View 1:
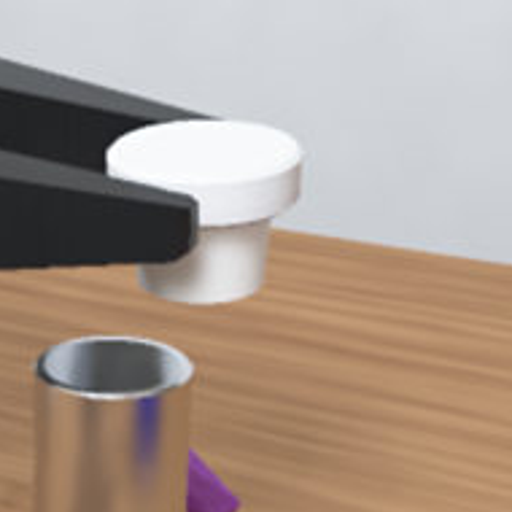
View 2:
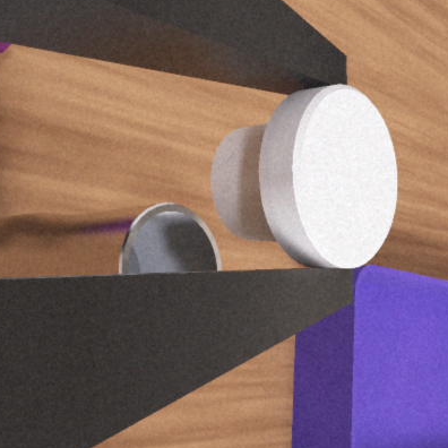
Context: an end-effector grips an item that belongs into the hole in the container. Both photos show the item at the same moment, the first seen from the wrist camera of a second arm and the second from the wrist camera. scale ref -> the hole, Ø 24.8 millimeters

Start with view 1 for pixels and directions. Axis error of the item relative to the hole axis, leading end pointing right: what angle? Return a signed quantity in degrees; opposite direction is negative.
1.2
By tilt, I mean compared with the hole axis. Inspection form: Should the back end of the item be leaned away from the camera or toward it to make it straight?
The back end should be leaned 2.5° away from the camera.
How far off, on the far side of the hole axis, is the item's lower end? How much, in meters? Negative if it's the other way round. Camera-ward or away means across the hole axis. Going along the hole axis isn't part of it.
0.0127
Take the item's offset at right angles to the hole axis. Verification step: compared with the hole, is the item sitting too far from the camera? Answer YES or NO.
YES
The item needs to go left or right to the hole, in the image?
Left
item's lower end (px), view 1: (200, 278)
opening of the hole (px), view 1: (112, 364)
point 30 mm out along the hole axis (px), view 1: (116, 204)
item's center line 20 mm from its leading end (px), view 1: (203, 174)
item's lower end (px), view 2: (249, 184)
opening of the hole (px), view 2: (175, 273)
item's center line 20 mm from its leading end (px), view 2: (331, 178)
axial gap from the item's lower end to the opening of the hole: 0.0122 m
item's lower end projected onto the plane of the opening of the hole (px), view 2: (205, 190)
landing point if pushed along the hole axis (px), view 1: (197, 340)
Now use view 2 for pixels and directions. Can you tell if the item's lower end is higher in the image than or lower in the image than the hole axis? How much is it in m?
higher, 0.0162 m
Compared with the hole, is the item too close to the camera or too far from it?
Too far
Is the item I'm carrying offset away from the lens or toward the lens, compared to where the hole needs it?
It's offset away from the lens.
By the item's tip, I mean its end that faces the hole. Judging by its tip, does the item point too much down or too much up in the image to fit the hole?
up
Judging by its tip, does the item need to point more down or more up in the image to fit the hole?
down
